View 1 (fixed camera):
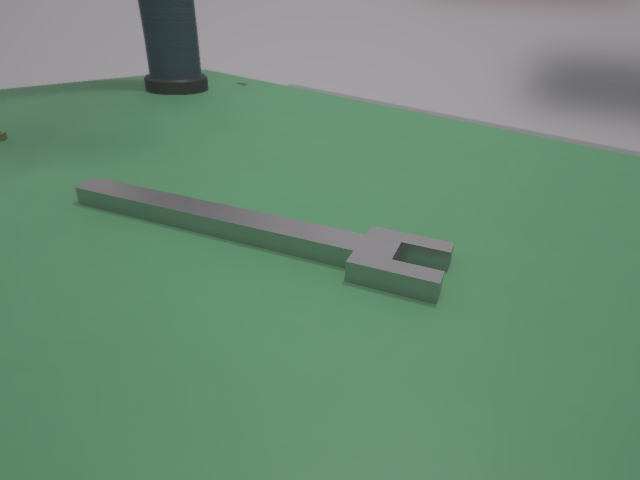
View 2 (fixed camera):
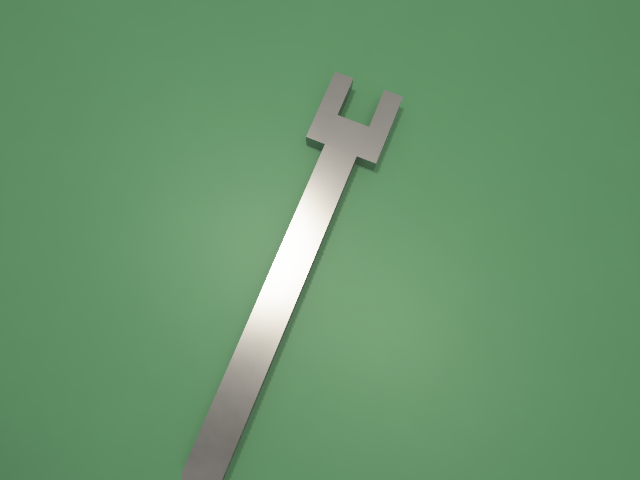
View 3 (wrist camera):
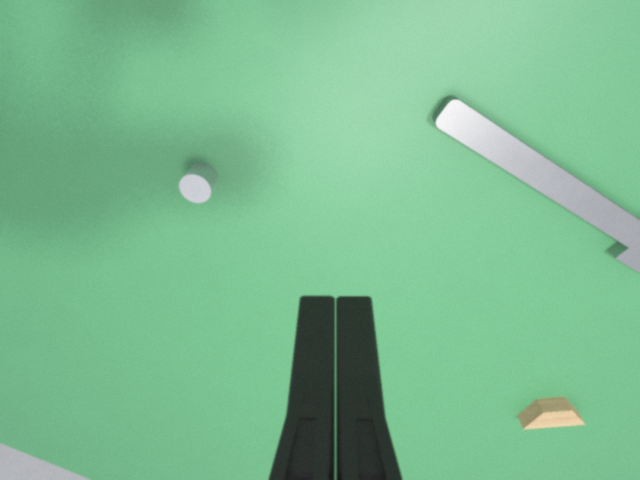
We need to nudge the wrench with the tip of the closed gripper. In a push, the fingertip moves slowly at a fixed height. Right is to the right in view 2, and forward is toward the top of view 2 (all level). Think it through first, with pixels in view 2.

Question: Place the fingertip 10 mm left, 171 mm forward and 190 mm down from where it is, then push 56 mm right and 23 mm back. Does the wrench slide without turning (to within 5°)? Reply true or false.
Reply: Center of mass: (299, 250)
Path: (207, 288) to (304, 329)
Looking along the push, its line passes 40 mm right of the center of mass.
Pushing on the right turns it counterclockwise.
Answer: false
